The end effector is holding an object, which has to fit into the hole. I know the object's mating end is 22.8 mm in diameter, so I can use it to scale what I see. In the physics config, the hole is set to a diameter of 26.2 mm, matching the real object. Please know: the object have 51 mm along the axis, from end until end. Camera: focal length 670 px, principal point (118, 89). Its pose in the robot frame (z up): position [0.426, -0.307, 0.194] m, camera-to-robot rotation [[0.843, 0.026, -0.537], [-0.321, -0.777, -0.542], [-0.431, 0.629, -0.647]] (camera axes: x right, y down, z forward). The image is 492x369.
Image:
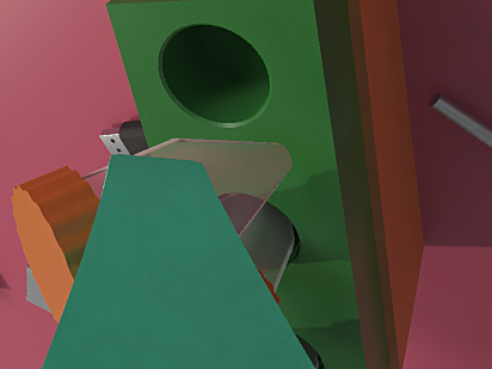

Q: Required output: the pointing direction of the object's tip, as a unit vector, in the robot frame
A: [0.51, -0.24, -0.83]
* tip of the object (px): (281, 156)
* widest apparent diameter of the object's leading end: 30 px
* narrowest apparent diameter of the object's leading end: 16 px
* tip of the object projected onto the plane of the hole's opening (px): (307, 104)
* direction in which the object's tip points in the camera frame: [0.86, -0.32, 0.39]
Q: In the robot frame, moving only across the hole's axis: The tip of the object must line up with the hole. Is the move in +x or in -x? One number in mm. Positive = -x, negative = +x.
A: 21.0
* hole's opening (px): (212, 77)
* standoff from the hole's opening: 19.0 mm
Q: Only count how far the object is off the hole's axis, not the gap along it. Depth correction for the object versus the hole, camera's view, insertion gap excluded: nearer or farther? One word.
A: farther
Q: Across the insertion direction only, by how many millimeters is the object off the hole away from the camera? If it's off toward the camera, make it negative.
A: -7.0 mm
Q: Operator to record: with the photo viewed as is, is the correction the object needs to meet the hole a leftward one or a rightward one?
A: Leftward
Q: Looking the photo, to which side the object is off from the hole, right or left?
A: Right
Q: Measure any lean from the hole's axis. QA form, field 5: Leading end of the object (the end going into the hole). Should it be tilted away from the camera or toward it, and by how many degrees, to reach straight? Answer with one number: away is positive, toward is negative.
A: 12.1°
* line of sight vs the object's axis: 56.5 deg
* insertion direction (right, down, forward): [0.47, -0.52, 0.71]
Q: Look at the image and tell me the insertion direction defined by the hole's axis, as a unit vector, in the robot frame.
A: [0.00, -0.13, -0.99]
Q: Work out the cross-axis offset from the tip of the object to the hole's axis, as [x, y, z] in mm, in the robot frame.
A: [-21.0, 6.2, -0.8]
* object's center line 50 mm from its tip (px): (50, 264)
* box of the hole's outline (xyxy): [161, 26, 268, 124]
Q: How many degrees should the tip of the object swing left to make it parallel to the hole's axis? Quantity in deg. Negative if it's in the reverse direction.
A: 29.7
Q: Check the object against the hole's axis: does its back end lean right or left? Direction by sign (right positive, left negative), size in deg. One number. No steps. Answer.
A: -29.7
